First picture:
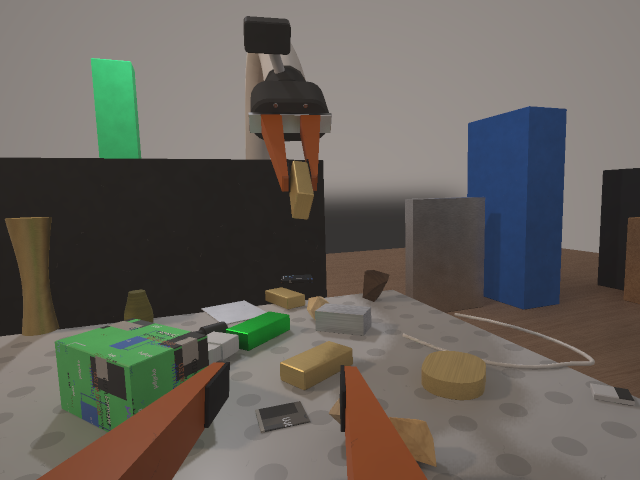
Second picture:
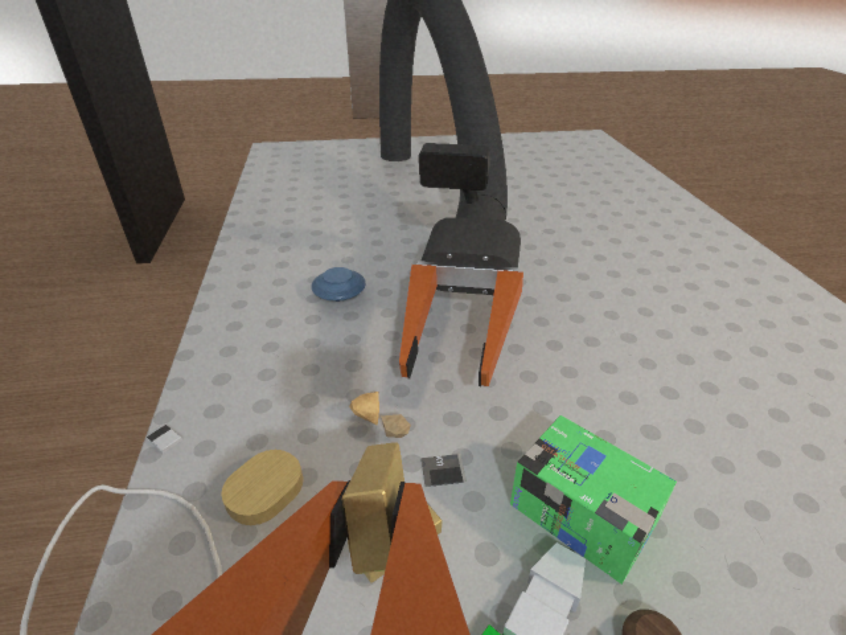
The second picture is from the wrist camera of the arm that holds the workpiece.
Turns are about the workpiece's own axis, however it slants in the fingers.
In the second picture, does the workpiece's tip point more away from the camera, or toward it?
Away

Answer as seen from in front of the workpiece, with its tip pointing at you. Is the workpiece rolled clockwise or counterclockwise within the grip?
Clockwise

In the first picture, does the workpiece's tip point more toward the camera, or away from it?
Toward
